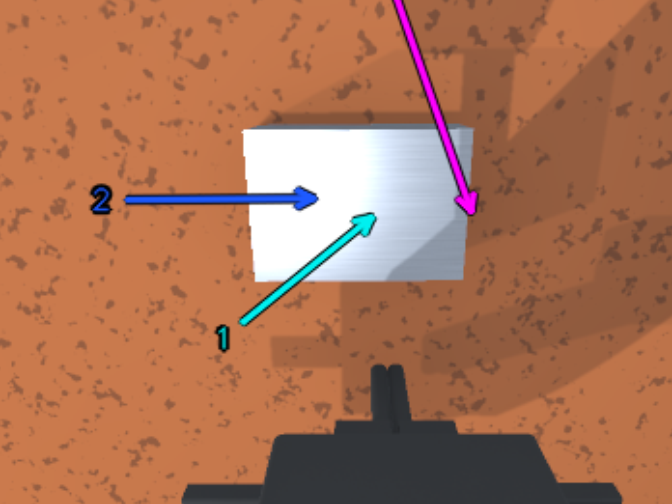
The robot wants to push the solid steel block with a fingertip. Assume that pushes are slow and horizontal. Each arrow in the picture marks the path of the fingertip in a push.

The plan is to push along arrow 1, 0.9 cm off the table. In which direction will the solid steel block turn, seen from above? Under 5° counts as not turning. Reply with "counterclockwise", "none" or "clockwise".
none
